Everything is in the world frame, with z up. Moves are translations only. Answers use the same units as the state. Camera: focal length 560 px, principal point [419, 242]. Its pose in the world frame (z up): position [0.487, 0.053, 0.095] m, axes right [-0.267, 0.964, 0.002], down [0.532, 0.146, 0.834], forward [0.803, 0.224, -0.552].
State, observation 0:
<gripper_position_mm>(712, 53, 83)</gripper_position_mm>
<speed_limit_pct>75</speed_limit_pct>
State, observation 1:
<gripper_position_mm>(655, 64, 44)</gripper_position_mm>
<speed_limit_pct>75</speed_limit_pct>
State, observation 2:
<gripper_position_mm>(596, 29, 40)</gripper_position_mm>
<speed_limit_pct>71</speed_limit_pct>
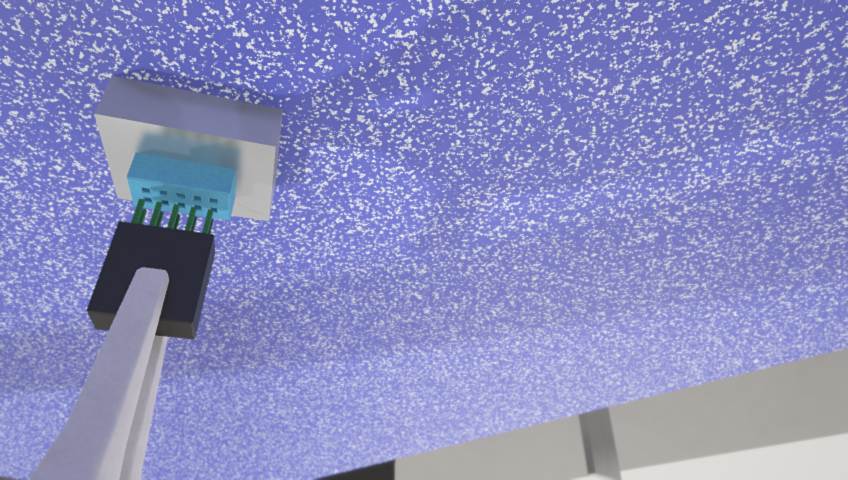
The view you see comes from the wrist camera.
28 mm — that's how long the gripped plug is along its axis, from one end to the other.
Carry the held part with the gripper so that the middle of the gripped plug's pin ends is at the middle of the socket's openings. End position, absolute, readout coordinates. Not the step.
(596, 29, 37)
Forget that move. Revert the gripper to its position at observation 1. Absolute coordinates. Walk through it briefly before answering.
Now at (596, 29, 40)
Move by (59, 35, 4)
x: 596 + 59 = 655
y: 29 + 35 = 64
z: 40 + 4 = 44
Final answer: (655, 64, 44)
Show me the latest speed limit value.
71%
